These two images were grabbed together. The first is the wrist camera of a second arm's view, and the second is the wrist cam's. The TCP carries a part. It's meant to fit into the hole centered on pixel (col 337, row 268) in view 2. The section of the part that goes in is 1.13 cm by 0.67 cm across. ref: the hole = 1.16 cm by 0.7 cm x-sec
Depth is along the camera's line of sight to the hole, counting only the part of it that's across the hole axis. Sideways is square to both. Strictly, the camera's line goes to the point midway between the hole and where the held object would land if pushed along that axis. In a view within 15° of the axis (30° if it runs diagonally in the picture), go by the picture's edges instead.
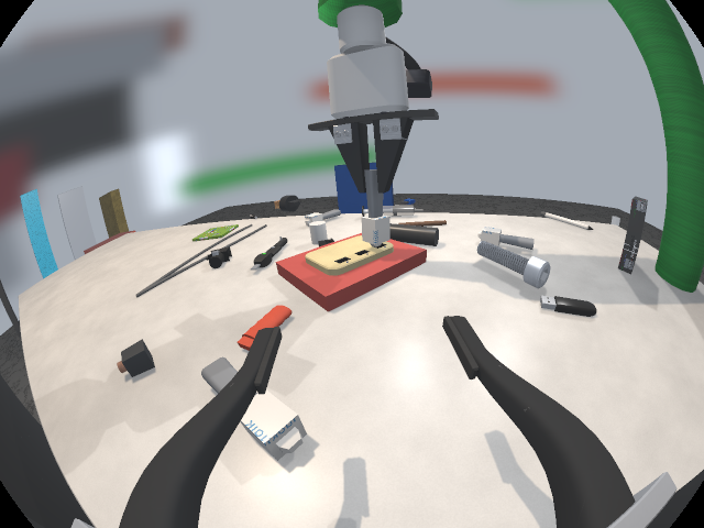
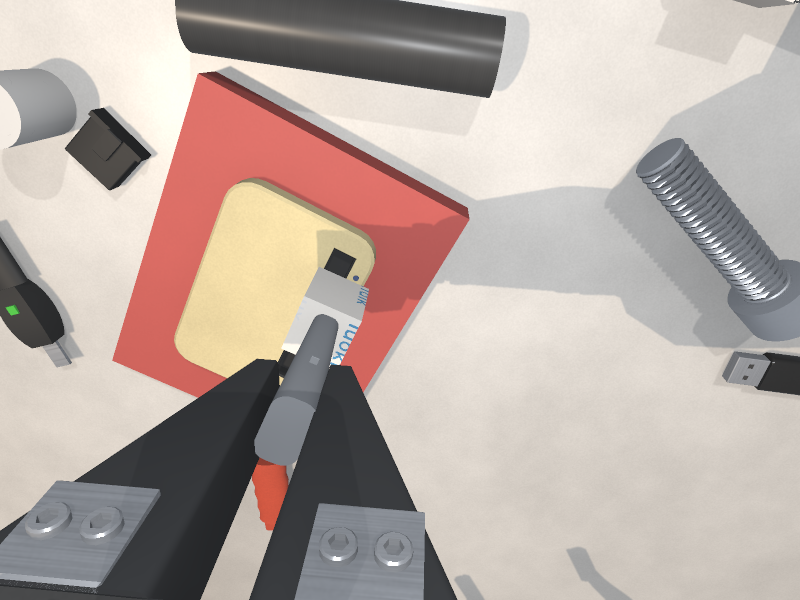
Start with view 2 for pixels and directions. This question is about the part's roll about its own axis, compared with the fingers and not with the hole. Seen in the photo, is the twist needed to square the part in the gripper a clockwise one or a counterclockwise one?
It's a counterclockwise twist.
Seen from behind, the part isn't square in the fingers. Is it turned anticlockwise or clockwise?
clockwise
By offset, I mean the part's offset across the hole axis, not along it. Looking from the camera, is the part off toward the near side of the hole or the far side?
Far side
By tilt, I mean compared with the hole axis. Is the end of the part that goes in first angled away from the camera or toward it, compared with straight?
away
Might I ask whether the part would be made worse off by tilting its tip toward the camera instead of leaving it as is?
No
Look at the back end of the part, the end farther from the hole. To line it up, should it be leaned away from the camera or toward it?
Away
